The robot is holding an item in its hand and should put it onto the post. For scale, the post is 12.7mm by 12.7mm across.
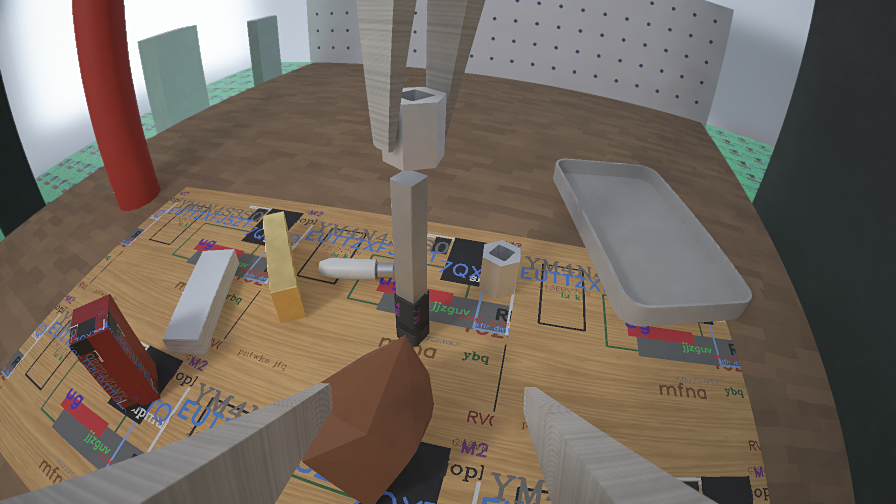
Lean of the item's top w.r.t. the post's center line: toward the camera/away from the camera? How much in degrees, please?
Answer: 0°
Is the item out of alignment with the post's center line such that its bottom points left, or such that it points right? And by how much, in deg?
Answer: 0°
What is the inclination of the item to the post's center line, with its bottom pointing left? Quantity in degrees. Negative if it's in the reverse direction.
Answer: 0
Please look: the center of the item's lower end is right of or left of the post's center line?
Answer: Right
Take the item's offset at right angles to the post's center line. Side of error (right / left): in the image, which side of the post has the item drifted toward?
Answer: Right
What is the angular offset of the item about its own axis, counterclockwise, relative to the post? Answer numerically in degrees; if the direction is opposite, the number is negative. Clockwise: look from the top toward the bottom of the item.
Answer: -11
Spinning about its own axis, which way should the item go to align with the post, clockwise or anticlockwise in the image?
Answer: It should go anticlockwise.
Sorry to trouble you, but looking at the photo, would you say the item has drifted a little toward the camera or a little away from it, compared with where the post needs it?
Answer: away
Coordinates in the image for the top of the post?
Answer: x=408, y=177
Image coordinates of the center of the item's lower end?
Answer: x=413, y=157
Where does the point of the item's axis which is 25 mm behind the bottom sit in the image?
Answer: x=413, y=105
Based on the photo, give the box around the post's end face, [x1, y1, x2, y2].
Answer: [389, 168, 428, 186]
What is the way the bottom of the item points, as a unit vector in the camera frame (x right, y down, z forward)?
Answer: [-0.04, 0.78, 0.62]
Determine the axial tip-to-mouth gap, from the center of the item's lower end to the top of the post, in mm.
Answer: 7.6 mm
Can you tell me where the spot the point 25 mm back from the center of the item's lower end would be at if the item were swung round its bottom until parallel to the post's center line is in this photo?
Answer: x=413, y=105
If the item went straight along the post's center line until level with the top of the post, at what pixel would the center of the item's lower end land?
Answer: x=413, y=172
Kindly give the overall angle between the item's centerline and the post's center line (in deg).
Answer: 0°
